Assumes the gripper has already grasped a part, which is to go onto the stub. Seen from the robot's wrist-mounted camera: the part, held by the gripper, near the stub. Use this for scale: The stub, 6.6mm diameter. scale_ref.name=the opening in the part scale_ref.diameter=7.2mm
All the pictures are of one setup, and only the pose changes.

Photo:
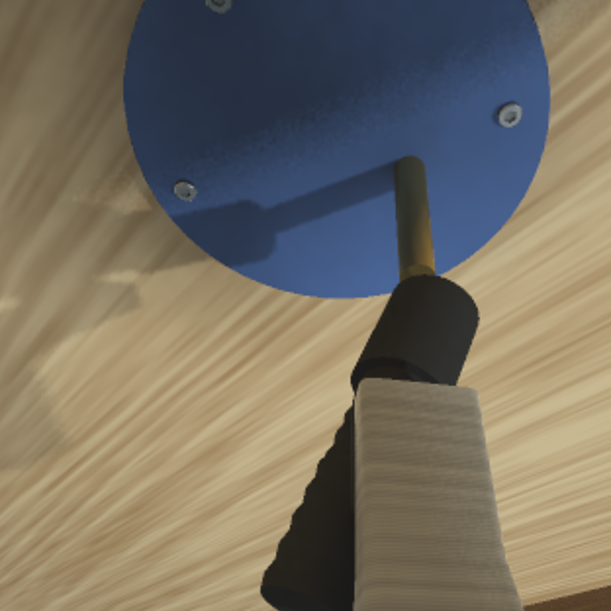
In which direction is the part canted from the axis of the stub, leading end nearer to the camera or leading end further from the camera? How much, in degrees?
further, 7°
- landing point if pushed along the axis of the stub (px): (431, 278)

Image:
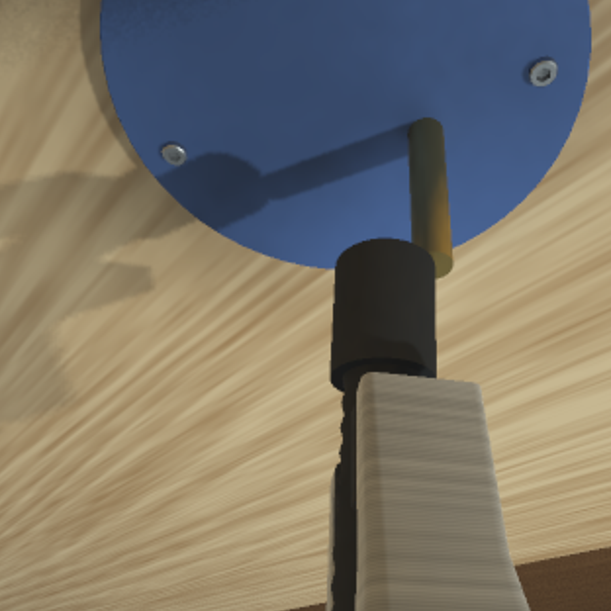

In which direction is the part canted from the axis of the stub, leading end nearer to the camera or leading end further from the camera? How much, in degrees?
nearer, 7°
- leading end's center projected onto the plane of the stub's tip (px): (385, 262)

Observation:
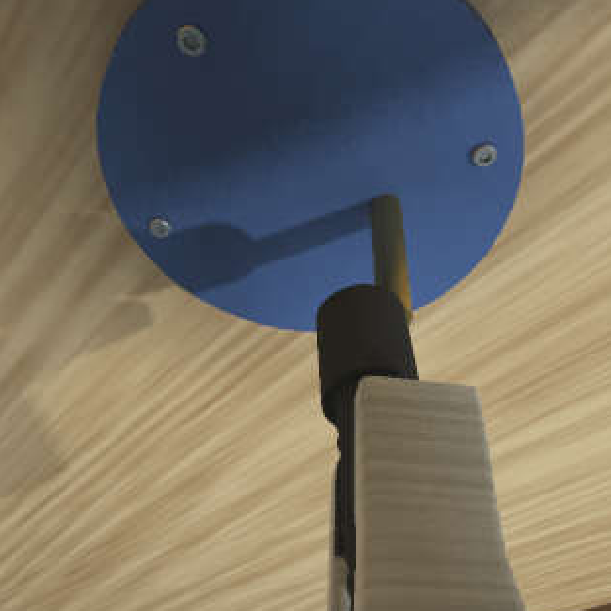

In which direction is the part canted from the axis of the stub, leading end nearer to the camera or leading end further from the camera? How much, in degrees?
further, 4°
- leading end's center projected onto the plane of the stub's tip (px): (360, 315)

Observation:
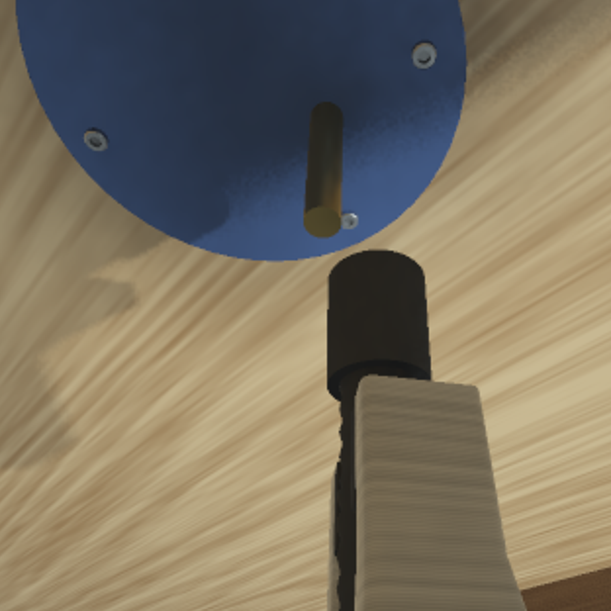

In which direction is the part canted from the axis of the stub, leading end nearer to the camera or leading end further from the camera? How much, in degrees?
nearer, 8°
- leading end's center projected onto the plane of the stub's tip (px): (375, 232)

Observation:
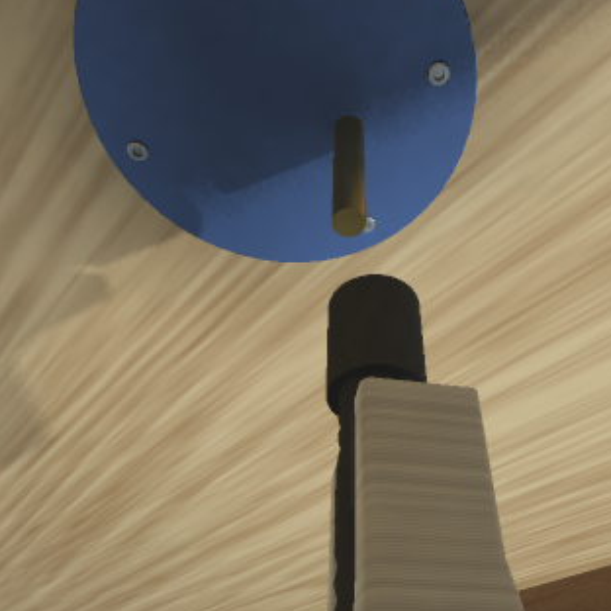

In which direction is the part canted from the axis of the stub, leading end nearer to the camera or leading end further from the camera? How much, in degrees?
further, 1°
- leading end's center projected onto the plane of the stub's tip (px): (371, 229)

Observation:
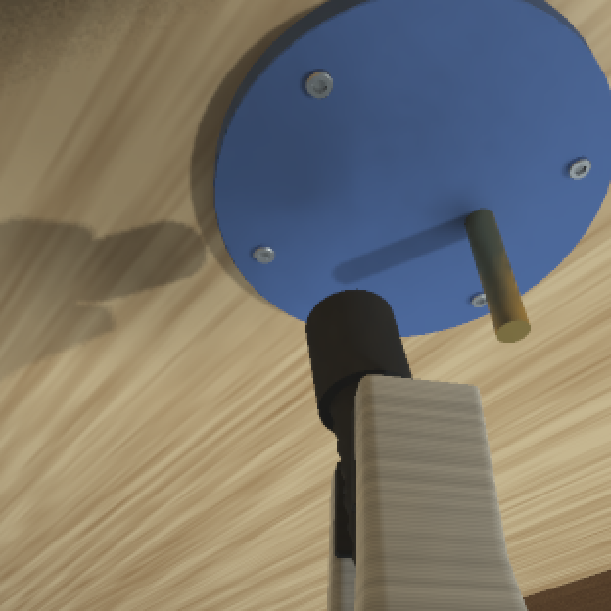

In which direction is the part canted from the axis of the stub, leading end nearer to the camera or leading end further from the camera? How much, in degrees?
further, 7°
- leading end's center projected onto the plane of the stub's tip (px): (349, 319)

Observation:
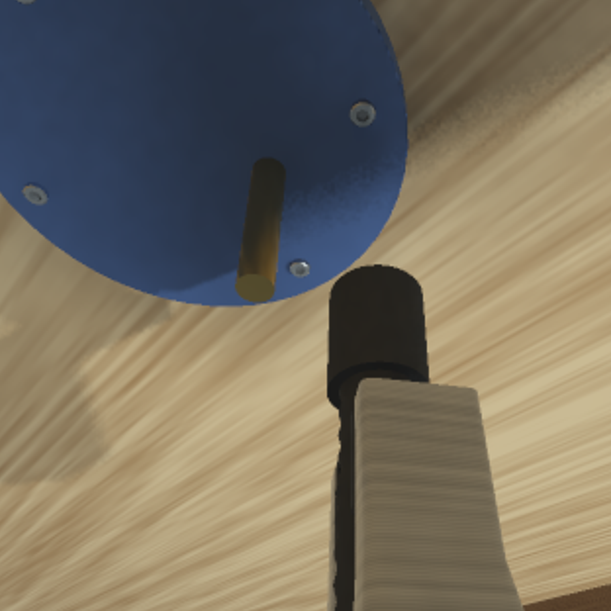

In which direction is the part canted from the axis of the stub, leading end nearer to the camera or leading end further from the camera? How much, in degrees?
nearer, 1°
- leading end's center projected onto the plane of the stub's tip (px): (376, 296)
